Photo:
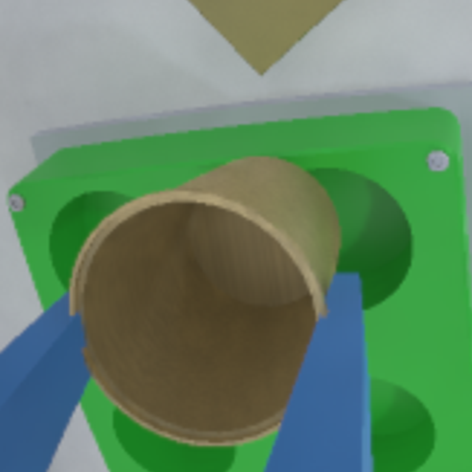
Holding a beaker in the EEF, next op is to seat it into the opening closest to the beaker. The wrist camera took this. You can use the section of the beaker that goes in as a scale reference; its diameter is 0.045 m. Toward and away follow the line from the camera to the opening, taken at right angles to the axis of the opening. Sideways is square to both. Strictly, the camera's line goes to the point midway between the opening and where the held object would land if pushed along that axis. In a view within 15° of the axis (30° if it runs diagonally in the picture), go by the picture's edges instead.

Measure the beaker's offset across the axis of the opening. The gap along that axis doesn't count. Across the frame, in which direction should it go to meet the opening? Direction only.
right

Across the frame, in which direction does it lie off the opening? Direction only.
left

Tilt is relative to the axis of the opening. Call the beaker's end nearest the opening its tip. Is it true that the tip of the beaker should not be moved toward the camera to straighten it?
No

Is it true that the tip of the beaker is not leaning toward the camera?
Yes
